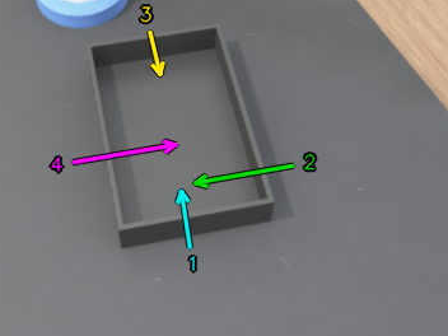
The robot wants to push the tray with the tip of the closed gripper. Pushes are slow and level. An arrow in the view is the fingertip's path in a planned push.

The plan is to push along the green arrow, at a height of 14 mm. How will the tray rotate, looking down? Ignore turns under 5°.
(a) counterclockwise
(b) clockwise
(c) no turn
b
